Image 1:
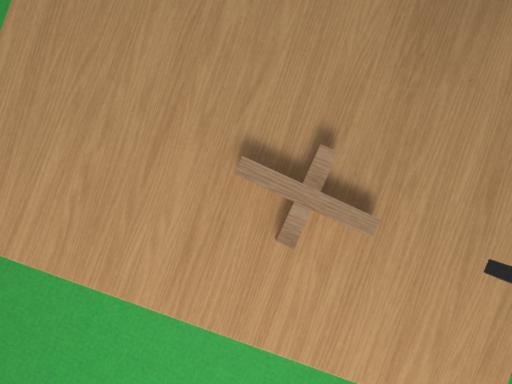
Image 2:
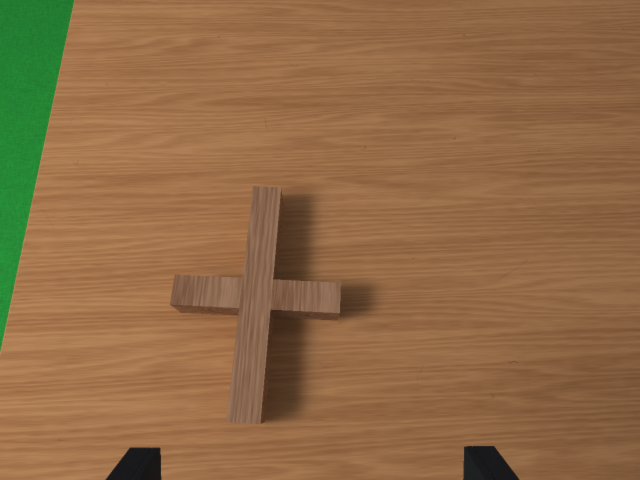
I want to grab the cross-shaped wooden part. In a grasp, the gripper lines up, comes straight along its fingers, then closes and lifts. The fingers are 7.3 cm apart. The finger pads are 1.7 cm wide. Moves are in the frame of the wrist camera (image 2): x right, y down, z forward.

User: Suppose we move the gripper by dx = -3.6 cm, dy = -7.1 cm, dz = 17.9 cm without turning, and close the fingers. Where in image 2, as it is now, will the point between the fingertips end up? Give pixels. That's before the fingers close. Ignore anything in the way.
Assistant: (261, 219)

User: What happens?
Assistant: It's held firmly, and lifts cleanly.
